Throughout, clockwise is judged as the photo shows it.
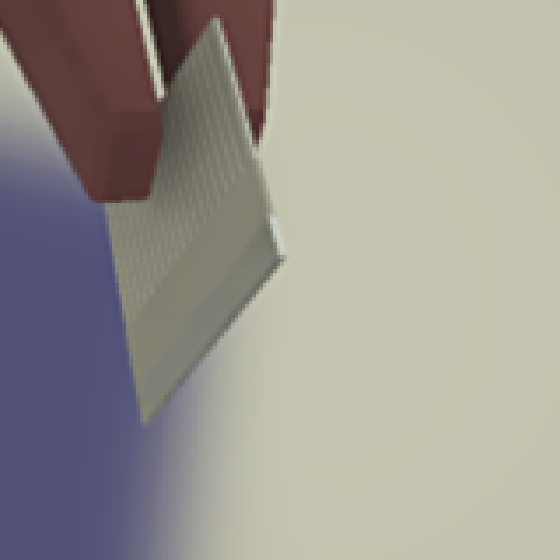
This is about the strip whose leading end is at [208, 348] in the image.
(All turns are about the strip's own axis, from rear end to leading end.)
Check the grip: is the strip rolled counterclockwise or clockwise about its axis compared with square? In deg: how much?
Clockwise, 18°
